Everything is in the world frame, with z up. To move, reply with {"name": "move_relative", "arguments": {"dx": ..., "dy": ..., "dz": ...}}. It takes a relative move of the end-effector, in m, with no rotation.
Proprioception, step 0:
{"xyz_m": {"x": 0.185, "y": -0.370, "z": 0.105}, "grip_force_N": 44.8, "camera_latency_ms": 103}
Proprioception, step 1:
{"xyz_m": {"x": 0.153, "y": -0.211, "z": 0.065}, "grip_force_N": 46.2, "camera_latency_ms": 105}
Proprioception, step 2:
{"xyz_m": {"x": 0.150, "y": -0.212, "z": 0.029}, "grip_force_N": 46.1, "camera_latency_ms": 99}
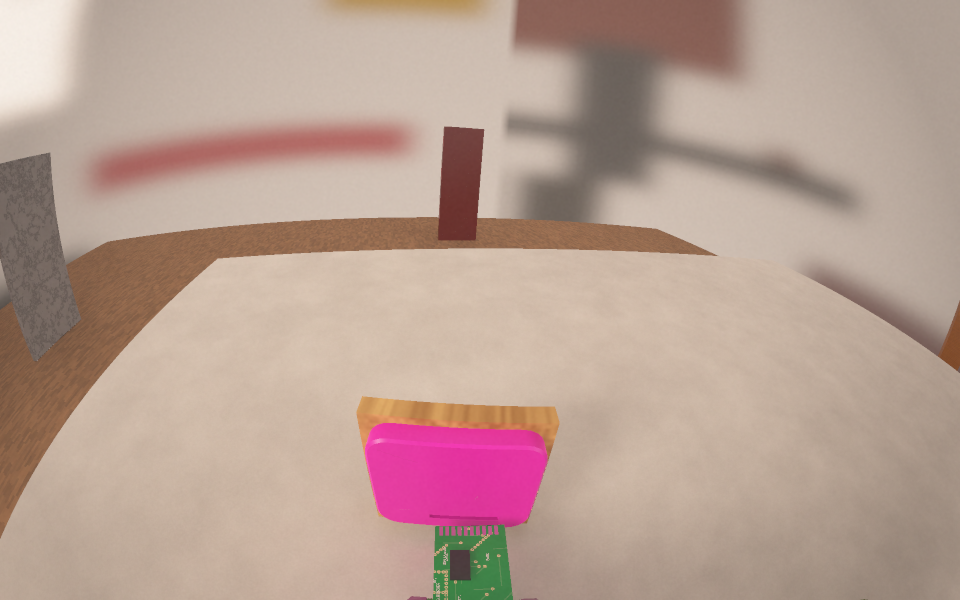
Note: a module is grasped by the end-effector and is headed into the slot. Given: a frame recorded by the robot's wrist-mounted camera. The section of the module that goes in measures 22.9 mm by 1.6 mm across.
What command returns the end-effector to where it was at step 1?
{"name": "move_relative", "arguments": {"dx": 0.003, "dy": 0.001, "dz": 0.036}}
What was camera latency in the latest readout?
99 ms
